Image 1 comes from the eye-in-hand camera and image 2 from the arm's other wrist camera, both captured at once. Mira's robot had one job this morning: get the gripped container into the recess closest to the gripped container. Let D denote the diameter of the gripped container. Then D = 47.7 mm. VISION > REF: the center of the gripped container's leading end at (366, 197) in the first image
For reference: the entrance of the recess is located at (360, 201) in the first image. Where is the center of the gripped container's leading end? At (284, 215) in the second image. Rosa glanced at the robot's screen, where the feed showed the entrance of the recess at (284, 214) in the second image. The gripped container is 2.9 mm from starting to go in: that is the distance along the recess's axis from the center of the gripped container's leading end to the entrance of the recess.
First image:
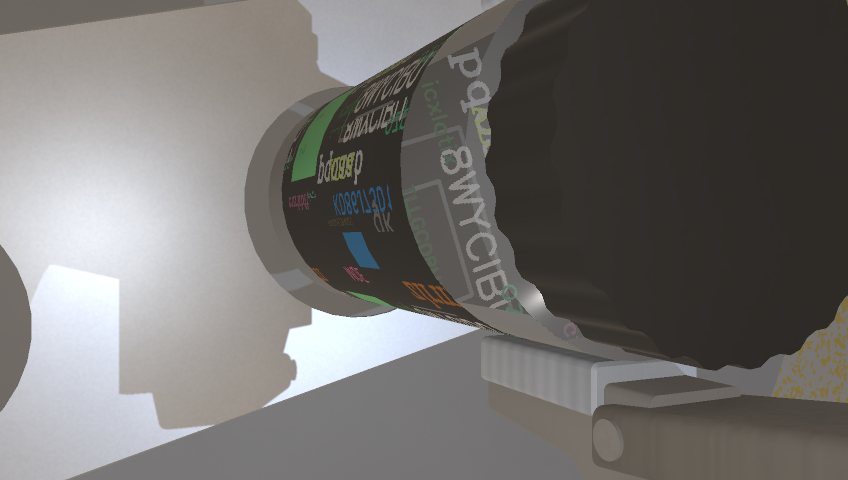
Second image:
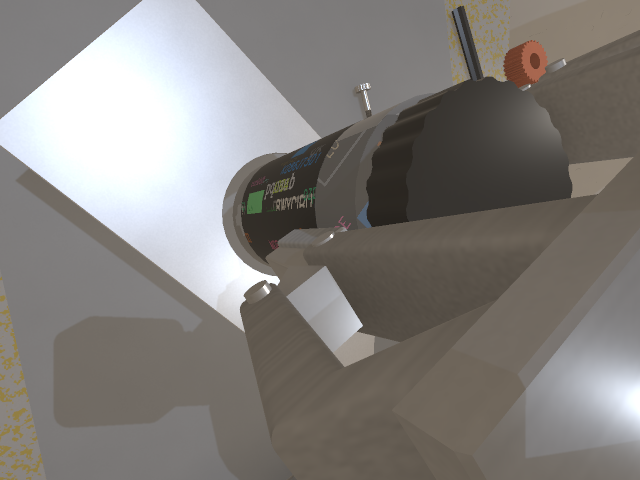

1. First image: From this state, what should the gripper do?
It's lined up and straight, so slide it straight in.
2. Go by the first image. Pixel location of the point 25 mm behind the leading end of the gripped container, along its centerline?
(406, 192)
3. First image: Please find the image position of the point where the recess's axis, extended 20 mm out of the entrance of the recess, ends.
(391, 197)
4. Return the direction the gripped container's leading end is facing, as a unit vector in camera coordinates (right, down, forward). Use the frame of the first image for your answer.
[-0.40, 0.00, 0.91]
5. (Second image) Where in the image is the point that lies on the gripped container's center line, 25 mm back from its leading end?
(308, 213)
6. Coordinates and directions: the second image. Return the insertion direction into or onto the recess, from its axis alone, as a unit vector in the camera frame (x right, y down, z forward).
[-0.44, -0.03, 0.90]
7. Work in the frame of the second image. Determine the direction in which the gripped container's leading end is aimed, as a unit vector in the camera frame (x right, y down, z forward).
[-0.45, -0.03, 0.90]
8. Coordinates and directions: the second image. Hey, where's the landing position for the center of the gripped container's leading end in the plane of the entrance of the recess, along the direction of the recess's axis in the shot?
(282, 215)
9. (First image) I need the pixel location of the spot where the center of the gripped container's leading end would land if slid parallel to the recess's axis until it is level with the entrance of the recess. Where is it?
(362, 198)
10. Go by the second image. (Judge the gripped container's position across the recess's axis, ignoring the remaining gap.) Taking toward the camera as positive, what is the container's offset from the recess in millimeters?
1 mm
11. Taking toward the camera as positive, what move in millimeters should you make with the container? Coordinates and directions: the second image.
-1 mm
